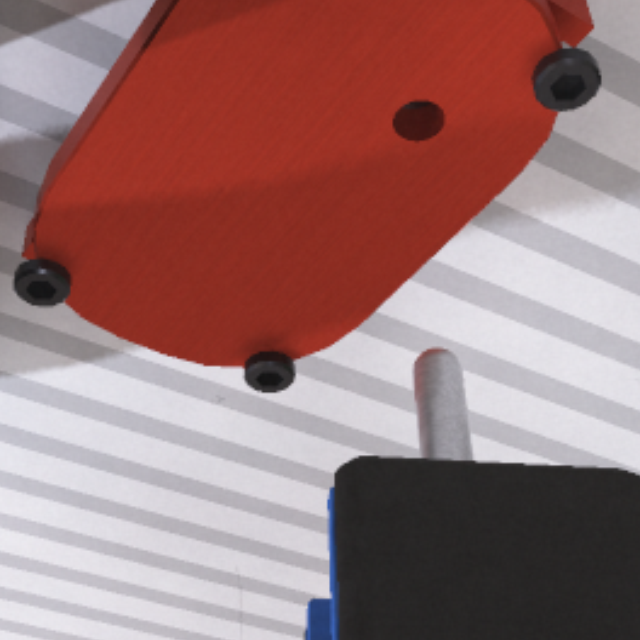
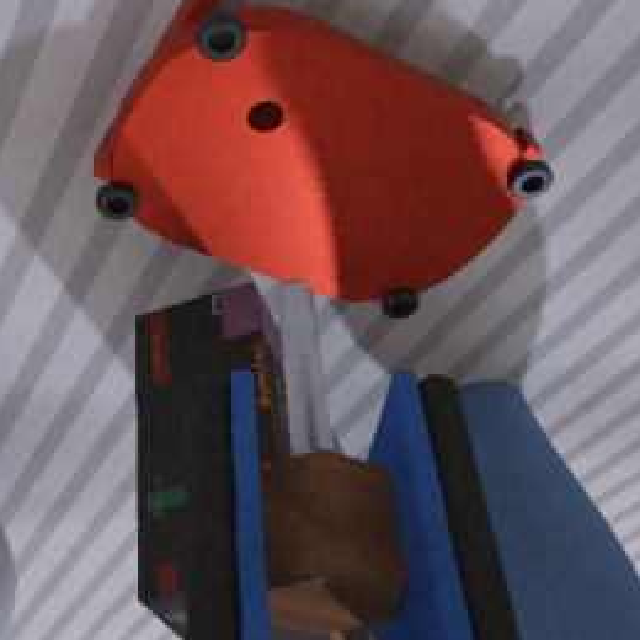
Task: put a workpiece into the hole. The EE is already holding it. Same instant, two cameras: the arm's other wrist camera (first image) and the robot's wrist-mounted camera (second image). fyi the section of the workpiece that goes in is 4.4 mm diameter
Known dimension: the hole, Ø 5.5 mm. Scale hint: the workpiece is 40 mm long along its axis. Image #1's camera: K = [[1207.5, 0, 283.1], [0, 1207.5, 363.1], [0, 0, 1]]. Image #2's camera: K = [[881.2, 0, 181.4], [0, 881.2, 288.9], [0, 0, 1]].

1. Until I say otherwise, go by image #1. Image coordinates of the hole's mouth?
(418, 121)
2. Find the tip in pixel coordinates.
(435, 354)
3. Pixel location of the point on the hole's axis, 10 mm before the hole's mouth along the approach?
(427, 186)
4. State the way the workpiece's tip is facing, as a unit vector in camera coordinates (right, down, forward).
[0.00, -0.75, 0.66]
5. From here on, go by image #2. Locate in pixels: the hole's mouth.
(265, 117)
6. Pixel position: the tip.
(293, 283)
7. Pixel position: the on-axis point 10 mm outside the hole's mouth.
(273, 161)
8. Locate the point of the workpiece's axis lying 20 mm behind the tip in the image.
(309, 422)
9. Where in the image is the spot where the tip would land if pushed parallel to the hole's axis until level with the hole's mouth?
(265, 123)
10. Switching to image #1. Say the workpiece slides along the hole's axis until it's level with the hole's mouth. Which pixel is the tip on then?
(407, 120)
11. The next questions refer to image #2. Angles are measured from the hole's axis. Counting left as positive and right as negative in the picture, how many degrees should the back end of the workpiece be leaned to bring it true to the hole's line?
-3°
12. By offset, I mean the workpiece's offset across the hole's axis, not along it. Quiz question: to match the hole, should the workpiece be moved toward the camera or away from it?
Toward it
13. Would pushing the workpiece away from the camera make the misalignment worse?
Yes
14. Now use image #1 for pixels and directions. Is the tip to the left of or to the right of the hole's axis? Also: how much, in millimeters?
Left, 1.2 mm
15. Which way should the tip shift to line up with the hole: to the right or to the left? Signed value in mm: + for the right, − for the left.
+1.2
